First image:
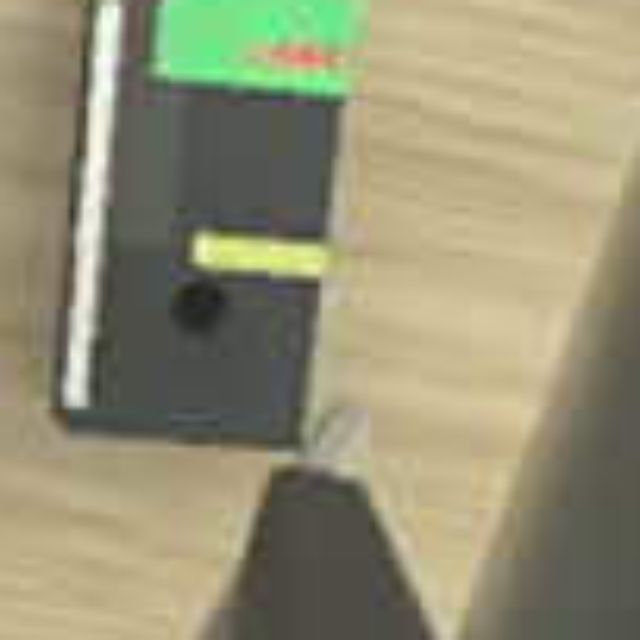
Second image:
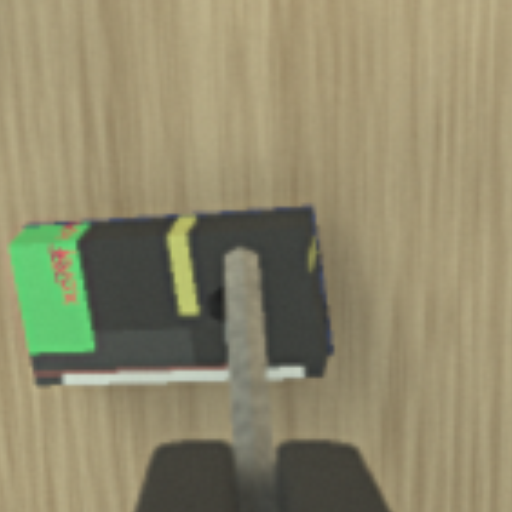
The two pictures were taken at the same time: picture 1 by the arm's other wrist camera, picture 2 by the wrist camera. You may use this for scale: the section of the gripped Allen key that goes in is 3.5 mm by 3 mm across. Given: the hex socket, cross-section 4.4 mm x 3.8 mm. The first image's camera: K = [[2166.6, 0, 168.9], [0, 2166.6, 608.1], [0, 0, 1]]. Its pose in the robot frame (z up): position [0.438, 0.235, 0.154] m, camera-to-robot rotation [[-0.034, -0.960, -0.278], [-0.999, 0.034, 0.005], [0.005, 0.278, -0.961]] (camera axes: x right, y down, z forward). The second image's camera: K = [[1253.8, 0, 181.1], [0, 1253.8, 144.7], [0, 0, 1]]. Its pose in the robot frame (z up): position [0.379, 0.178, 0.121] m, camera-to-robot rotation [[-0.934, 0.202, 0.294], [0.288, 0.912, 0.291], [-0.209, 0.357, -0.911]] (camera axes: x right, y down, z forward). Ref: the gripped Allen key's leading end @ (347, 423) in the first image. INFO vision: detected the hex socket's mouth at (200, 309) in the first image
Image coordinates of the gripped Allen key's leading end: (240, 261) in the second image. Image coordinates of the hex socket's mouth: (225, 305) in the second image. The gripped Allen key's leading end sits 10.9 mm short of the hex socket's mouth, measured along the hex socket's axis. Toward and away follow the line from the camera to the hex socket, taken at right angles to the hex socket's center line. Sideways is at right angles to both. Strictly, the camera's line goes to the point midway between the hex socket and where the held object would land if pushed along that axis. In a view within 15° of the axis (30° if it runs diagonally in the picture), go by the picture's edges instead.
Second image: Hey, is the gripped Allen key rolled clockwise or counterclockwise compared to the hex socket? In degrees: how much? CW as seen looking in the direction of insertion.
Unclear from this view: probably between 33° clockwise and 5° clockwise. I'd look again from closer, or from another side.

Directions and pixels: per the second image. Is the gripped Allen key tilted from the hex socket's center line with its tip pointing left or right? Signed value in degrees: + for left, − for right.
17

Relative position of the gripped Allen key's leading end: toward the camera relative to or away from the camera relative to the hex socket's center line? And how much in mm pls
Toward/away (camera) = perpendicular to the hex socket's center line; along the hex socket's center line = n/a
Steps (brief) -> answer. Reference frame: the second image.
Tip at (240, 261), hex socket at (225, 305)
Gap along the axis ≈ 10.9 mm
Pushed straight in, it lands at (259, 220)
Its miss has a component of 91.5 px toward the camera
Scale that way ≈ 8.84 px/mm
Offset = 91.5 / 8.84 = 10.4 mm
So: toward, 10.4 mm

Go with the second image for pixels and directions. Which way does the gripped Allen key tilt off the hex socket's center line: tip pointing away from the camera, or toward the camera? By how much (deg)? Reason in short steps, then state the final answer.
Tip at (240, 261)
20 mm back along its center line: (250, 417)
If it were straight, that would be at (196, 356)
The difference has a component of 38.7 px away from the camera
At about 11.04 px/mm, that's 38.7 / 11.04 = 3.5 mm
Its tail end leans asin(3.5 / 20) = 10° that way, so its tip points toward the camera
So: toward, 10°

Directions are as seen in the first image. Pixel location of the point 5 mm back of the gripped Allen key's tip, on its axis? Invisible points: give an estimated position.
(333, 450)

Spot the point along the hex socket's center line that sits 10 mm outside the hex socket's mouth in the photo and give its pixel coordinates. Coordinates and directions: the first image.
(214, 333)

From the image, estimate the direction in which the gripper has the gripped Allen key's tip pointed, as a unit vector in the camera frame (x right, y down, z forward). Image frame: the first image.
[0.25, -0.40, 0.88]

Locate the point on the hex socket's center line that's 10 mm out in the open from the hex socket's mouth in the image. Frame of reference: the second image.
(205, 347)

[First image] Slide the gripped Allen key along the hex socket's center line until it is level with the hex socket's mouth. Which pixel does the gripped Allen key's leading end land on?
(323, 391)

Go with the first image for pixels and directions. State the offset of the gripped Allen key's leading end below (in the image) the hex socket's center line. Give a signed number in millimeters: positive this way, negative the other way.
5.8

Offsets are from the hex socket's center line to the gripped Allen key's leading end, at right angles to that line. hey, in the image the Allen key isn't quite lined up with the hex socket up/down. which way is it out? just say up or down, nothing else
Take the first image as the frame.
down
